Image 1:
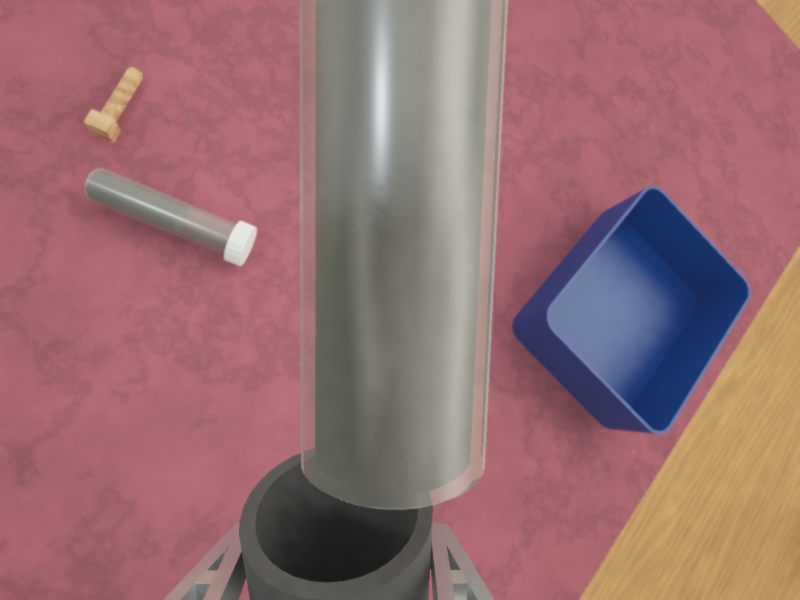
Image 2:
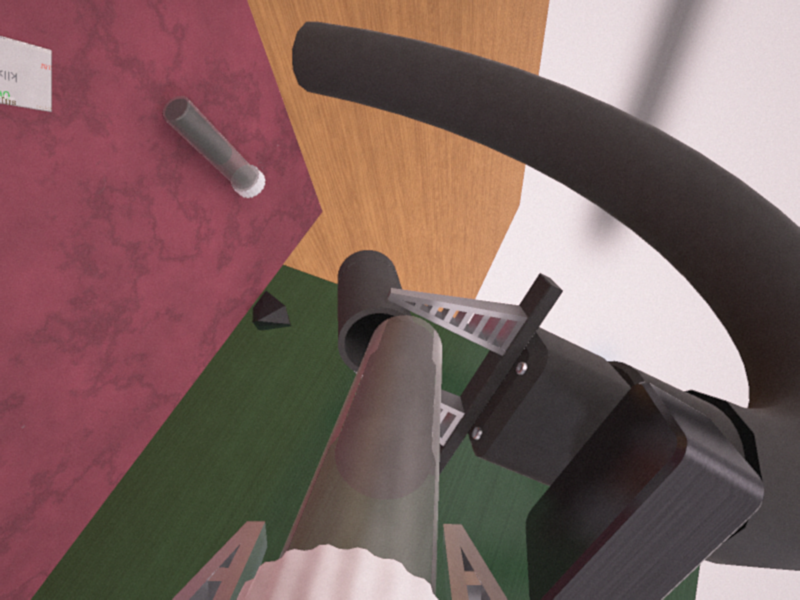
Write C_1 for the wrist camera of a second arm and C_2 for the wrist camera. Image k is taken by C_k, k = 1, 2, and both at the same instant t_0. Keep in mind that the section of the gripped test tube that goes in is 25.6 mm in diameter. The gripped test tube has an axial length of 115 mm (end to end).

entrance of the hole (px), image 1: (338, 506)
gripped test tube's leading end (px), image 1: (392, 462)
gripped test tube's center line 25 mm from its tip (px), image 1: (396, 287)
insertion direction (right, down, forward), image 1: [-0.01, 0.93, 0.38]
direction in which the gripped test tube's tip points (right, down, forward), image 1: [-0.02, 0.99, 0.13]
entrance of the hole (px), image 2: (378, 343)
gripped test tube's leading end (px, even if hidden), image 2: (406, 348)
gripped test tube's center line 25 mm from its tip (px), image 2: (399, 380)
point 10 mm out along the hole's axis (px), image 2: (380, 356)
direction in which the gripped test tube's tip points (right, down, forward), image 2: [0.10, -0.29, 0.95]
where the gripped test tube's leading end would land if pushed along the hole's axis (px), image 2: (401, 329)
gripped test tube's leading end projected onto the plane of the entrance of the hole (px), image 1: (392, 535)

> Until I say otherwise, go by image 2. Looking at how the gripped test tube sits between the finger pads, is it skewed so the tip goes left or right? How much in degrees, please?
5° right

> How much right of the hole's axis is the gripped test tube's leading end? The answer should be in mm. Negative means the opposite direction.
9.7

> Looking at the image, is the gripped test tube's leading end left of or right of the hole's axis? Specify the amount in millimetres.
9.7 mm right

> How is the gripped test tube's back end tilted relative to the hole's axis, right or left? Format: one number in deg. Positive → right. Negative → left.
-11

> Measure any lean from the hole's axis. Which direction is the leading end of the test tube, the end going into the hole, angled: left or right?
right

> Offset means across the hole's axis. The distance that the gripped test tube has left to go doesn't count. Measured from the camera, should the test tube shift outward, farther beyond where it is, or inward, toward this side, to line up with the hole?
Outward

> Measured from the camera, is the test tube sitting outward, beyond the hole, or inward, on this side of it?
Inward

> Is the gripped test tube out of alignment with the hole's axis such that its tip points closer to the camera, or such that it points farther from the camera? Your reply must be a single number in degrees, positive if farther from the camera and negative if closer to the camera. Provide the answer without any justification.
10

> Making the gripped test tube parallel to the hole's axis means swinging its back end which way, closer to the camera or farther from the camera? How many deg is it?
10° farther

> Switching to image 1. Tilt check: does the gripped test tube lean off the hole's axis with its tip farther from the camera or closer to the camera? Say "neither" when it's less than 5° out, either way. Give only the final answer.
closer

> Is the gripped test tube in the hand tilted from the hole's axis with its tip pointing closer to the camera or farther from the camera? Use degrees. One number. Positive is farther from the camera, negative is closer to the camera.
-15
